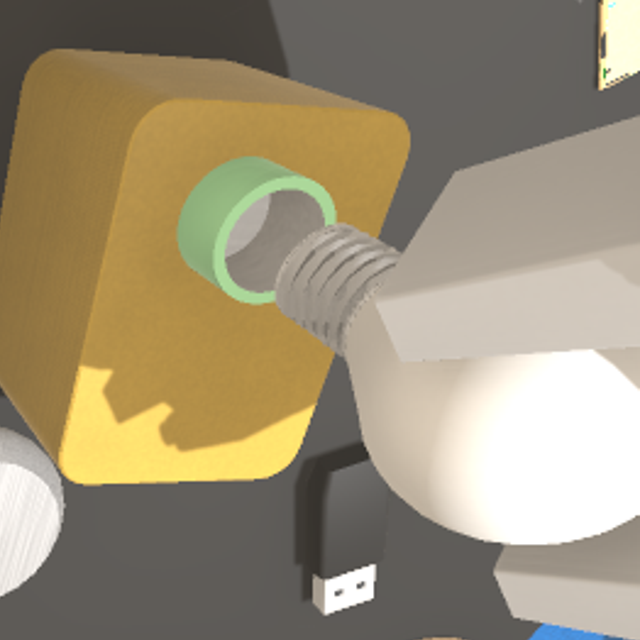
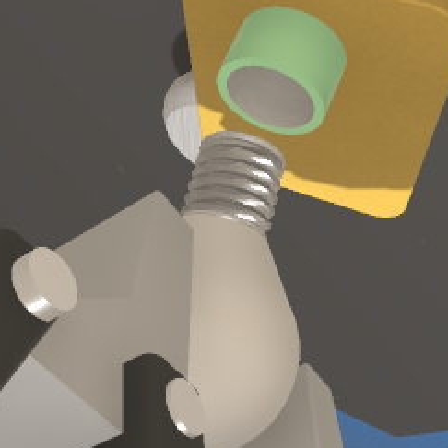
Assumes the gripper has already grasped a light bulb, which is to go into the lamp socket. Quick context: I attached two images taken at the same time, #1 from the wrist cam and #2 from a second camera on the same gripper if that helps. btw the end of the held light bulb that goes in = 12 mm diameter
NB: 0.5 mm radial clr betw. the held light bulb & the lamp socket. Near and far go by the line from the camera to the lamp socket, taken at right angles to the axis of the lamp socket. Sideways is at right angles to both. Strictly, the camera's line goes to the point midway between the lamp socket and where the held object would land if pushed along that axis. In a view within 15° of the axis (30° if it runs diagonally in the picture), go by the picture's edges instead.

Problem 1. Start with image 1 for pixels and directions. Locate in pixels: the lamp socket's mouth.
(274, 242)
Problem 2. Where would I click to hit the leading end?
(317, 270)
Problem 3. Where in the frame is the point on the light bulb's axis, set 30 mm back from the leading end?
(544, 417)
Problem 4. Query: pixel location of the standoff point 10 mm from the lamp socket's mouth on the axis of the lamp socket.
(325, 271)
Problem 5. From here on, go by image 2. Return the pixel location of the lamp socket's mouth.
(269, 98)
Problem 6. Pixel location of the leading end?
(243, 151)
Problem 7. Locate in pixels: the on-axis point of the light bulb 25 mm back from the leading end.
(196, 329)
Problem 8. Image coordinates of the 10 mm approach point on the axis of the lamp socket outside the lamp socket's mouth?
(243, 156)
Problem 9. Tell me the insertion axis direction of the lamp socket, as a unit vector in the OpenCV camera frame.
[0.39, -0.85, 0.36]
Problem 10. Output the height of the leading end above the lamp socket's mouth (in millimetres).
9.1 mm
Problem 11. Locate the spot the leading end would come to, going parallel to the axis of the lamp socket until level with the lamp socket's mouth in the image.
(267, 98)
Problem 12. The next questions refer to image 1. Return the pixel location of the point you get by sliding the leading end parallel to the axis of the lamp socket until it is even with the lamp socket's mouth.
(272, 244)
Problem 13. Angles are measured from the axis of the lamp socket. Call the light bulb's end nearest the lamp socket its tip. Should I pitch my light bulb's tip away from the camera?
Yes.
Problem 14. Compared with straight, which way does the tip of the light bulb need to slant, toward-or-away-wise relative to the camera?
Away from the camera
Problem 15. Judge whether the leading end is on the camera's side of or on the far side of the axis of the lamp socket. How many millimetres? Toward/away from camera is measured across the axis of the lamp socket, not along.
Camera's side, 0.2 mm
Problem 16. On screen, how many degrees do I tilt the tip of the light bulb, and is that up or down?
2°, down
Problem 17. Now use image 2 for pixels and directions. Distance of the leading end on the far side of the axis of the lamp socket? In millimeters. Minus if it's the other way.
0.3
